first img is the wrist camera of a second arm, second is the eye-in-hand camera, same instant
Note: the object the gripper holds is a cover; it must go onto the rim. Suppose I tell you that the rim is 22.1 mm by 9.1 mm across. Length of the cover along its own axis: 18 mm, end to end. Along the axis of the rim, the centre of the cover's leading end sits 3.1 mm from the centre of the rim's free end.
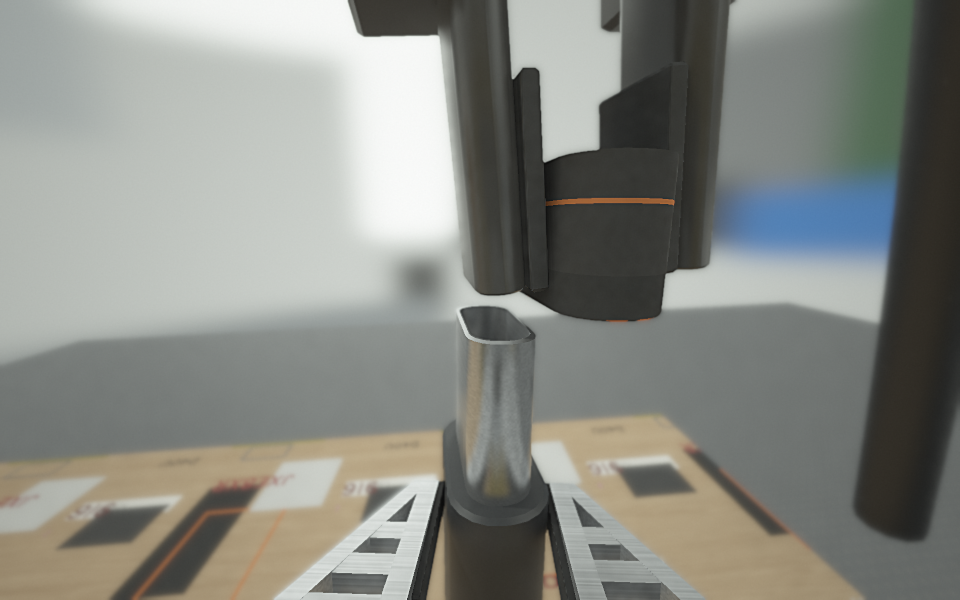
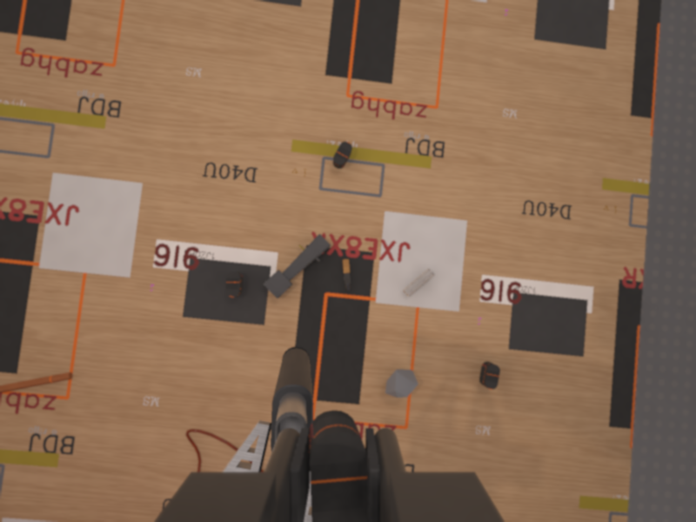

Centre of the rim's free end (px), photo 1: (490, 320)
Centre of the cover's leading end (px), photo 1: (576, 298)
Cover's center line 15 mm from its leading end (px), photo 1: (583, 192)
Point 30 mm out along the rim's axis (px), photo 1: (493, 96)
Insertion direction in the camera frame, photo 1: [-0.01, 0.98, 0.21]
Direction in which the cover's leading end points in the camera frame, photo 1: [-0.01, 0.98, 0.21]
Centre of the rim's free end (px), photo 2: (290, 450)
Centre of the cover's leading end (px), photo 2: (334, 457)
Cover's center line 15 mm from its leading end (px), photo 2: (338, 481)
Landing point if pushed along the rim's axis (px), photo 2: (333, 453)
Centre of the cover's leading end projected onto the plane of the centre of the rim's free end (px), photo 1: (575, 319)
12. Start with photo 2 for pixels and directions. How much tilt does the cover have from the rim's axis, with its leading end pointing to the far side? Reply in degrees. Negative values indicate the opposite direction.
0.0
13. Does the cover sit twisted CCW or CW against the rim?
It sits twisted 3.6° CCW.
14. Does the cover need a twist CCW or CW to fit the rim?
It needs a 3.6° twist CW.
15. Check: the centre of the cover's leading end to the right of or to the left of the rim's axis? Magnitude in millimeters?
Right, 12.4 mm
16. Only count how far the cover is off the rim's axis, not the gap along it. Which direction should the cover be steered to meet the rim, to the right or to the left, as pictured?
It should be steered to the left.
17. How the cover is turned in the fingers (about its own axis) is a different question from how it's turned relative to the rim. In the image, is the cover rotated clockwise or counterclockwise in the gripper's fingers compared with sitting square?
counterclockwise
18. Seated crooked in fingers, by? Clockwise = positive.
-2.2°
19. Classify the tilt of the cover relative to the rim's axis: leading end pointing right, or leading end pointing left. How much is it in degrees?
0.0°
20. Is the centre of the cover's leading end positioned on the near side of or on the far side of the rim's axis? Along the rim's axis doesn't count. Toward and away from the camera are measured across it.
Far side
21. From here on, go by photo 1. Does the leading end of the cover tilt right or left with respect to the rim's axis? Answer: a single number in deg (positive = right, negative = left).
0.0
